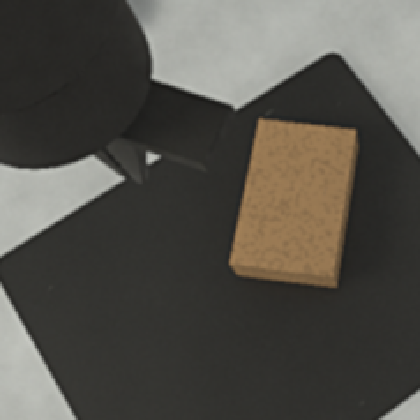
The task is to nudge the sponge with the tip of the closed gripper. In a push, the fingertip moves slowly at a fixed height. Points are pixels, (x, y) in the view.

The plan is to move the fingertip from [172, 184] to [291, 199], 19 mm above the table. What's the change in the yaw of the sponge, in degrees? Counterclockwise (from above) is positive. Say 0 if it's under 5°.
0
